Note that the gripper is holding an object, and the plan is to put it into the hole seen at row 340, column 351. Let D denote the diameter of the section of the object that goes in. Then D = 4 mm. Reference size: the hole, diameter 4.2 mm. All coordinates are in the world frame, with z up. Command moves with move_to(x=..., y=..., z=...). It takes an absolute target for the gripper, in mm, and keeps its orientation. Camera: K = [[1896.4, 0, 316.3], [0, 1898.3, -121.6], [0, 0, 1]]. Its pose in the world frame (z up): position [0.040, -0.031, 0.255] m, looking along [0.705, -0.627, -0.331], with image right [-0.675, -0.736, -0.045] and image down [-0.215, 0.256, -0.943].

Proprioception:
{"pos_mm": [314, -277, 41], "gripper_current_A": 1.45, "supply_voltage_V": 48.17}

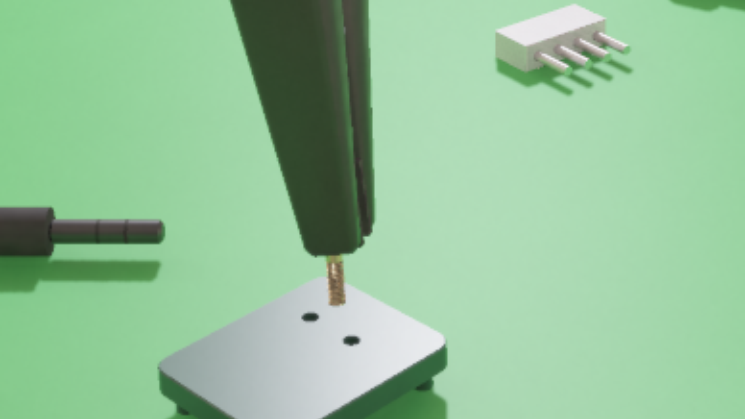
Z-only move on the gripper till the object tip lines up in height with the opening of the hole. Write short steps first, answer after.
Now at [314, -277, 41]
Move by [0, 0, -15]
x: 314 + 0 = 314
y: -277 + 0 = -277
z: 41 - 15 = 26
=> move_to(x=314, y=-277, z=26)

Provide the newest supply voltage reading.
48.17 V

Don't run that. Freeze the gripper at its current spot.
move_to(x=314, y=-277, z=41)
